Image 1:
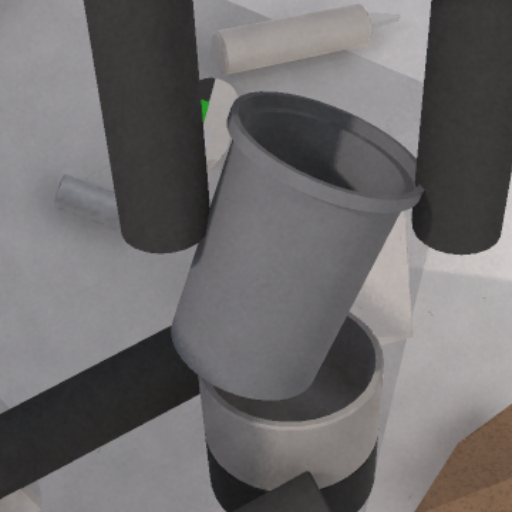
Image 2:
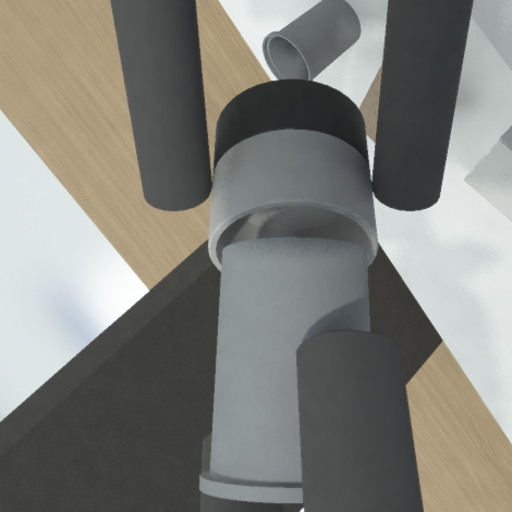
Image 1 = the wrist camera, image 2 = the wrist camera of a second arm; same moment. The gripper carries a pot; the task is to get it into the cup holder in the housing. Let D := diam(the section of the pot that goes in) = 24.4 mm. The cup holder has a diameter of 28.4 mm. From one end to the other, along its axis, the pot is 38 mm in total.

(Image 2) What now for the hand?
Tilt the pot's rear end 22 degrees toward the camera, pivoting on its tip. Move the pot 0.78 cm away from the camera. Then push it straight in.
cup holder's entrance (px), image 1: (290, 357)
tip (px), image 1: (245, 347)
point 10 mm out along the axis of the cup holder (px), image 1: (290, 312)
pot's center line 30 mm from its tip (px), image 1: (311, 188)
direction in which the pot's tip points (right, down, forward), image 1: [-0.35, 0.79, 0.50]
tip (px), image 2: (294, 253)
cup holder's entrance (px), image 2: (293, 252)
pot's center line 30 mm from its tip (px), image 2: (293, 437)
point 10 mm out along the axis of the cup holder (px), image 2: (294, 300)
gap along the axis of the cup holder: 0.53 cm
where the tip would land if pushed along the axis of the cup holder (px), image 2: (294, 227)
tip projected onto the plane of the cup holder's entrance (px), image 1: (246, 370)
